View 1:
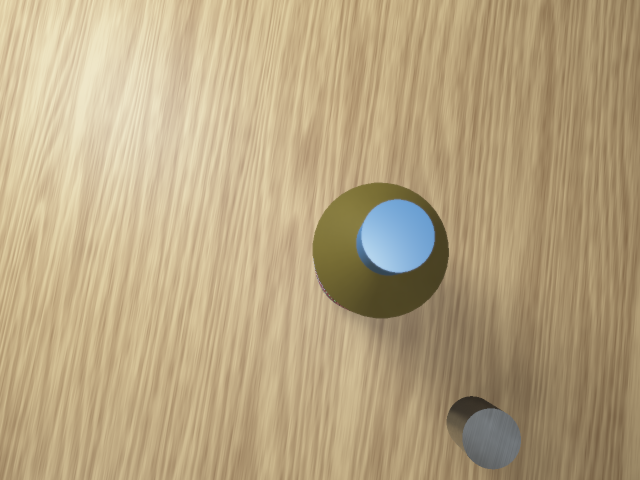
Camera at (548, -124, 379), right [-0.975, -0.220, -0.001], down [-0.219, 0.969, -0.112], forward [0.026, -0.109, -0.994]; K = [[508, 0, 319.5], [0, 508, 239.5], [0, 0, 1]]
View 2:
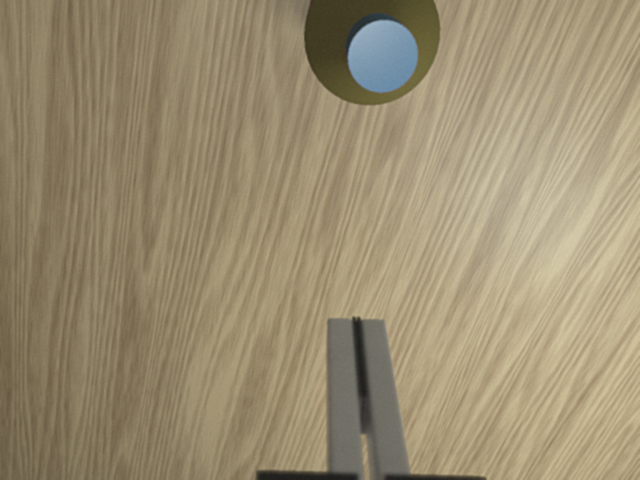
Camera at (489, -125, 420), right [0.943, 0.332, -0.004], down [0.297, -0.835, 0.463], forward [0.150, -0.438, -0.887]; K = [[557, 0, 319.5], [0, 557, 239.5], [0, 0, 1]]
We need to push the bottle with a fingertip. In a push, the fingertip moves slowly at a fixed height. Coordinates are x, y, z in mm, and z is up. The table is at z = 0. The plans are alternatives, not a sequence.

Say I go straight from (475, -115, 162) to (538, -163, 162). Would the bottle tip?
Yes.

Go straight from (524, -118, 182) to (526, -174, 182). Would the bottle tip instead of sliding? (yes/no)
yes
